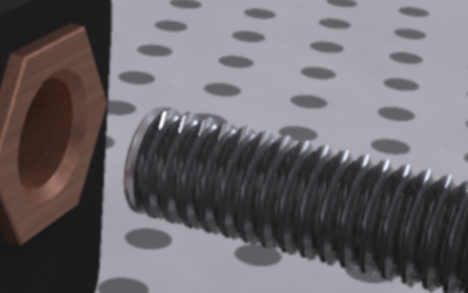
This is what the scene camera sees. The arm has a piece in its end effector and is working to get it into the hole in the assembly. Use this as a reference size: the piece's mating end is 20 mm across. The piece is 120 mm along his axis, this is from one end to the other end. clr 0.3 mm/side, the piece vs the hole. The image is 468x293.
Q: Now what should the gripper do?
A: It's lined up and straight, so slide it straight in.
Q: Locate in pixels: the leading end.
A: x=147, y=159
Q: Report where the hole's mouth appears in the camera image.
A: x=53, y=136
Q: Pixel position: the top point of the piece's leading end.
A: x=160, y=109
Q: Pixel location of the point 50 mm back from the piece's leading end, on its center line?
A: x=420, y=228
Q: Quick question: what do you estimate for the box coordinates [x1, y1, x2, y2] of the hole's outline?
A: [24, 80, 82, 192]
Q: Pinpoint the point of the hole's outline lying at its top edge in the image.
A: x=68, y=80
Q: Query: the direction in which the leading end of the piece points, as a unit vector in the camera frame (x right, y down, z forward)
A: [-0.92, -0.25, 0.30]
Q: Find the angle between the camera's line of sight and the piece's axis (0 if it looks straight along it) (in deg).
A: 67.1°
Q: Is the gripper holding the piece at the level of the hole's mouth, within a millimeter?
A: No
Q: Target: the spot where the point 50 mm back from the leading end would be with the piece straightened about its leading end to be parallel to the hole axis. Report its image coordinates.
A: x=419, y=230
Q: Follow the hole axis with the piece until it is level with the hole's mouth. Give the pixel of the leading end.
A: x=53, y=134
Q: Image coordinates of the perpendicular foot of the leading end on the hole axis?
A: x=147, y=160
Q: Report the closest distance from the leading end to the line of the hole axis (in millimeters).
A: 0 mm
